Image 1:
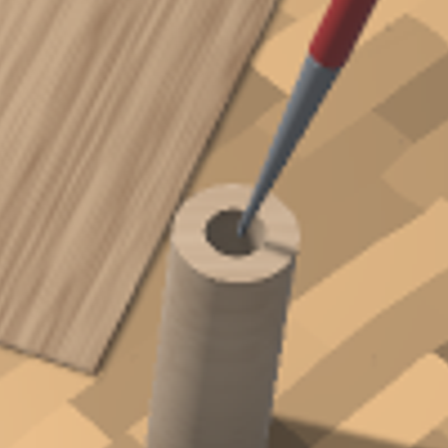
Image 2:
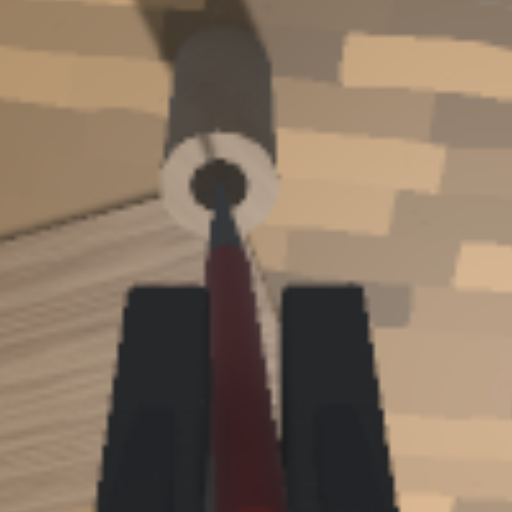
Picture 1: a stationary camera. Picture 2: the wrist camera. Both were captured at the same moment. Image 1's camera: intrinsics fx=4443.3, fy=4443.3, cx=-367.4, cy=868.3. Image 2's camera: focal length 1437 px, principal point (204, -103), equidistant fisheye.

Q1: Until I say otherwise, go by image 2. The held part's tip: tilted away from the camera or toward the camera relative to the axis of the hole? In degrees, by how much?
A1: away, 13 degrees

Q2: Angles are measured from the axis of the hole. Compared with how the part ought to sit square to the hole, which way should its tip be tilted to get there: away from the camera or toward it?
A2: Toward it

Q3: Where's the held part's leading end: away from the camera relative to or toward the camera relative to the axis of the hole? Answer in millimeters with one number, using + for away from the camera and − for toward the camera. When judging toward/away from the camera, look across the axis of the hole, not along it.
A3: -1
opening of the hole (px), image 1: (235, 232)
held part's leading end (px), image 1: (240, 234)
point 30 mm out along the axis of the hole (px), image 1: (256, 90)
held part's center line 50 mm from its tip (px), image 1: (332, 44)
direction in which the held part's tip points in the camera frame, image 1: [-0.12, 0.37, 0.92]
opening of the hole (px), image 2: (219, 185)
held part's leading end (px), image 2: (219, 182)
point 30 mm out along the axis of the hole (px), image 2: (216, 280)
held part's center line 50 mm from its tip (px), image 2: (227, 270)
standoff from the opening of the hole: 0 mm
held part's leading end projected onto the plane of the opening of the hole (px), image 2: (219, 181)
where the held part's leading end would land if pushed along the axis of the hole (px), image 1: (239, 235)

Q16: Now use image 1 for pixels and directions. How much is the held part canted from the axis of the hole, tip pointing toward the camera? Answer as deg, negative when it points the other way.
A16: -8

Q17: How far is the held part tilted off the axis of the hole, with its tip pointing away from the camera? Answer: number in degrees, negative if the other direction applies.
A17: +8
